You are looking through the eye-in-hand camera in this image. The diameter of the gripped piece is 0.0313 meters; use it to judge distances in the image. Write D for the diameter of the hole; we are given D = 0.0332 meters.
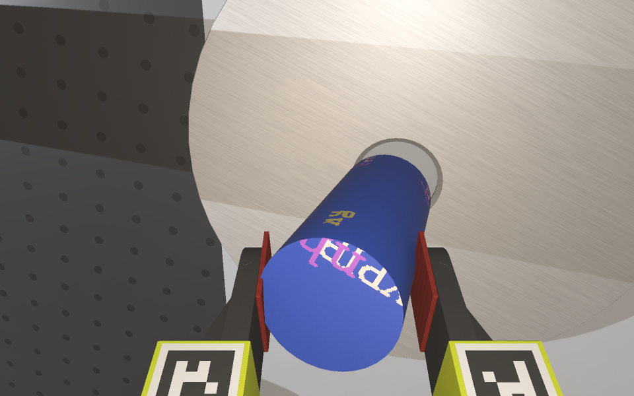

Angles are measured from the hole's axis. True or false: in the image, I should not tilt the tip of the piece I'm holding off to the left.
False
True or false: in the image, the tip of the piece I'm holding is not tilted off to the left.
True
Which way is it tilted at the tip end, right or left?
right
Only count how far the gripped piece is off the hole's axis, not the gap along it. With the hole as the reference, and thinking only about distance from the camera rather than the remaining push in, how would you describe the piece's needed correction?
Further from the camera
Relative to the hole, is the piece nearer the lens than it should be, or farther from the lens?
Nearer
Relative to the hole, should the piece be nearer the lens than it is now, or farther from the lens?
Farther
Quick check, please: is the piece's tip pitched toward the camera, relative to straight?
No
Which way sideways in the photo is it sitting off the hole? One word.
left
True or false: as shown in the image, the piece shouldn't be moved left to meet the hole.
True
